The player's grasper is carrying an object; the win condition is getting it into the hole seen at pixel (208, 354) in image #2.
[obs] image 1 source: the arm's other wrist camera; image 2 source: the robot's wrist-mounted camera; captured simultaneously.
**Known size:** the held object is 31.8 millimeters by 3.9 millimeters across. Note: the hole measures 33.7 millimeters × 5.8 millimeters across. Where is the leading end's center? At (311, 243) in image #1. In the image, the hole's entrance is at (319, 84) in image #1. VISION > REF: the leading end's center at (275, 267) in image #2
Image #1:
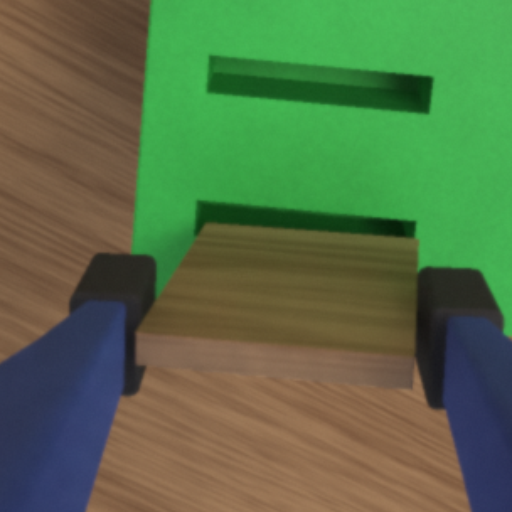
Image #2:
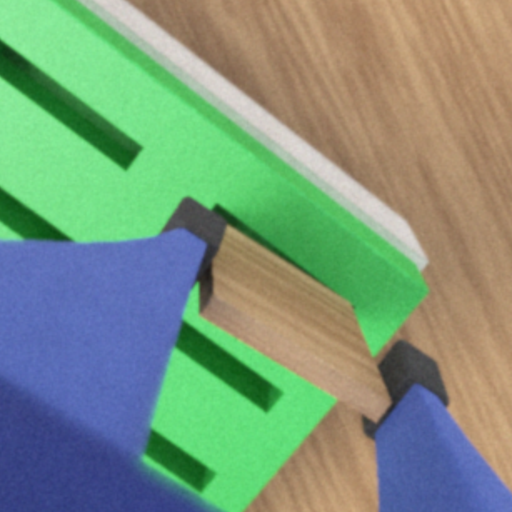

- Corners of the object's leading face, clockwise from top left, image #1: (206, 222), (419, 238), (417, 264), (205, 247)
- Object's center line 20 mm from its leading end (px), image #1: (296, 288)
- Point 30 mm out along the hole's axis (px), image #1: (324, 129)
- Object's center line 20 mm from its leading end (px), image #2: (284, 303)
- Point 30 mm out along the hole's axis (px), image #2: (194, 412)
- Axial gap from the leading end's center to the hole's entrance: 4.6 mm
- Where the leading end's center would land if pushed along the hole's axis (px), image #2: (276, 261)
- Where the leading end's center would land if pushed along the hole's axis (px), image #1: (310, 233)

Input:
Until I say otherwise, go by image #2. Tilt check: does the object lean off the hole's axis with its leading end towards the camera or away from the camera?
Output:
Towards

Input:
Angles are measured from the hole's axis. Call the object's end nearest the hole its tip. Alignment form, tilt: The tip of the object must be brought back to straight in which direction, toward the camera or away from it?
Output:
The tip must be brought back 3° away from the camera.

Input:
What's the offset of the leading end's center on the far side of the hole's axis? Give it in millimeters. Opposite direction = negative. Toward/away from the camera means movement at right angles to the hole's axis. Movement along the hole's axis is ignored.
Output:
-20.9

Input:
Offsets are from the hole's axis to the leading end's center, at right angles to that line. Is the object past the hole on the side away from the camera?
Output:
No

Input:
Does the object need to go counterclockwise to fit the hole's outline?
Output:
No

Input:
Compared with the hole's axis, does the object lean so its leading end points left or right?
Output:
Left

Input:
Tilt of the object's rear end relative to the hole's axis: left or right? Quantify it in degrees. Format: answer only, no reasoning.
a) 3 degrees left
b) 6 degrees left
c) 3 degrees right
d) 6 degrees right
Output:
d

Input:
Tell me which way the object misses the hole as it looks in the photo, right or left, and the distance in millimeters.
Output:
Right, 10.0 millimeters

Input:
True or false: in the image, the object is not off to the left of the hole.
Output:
True
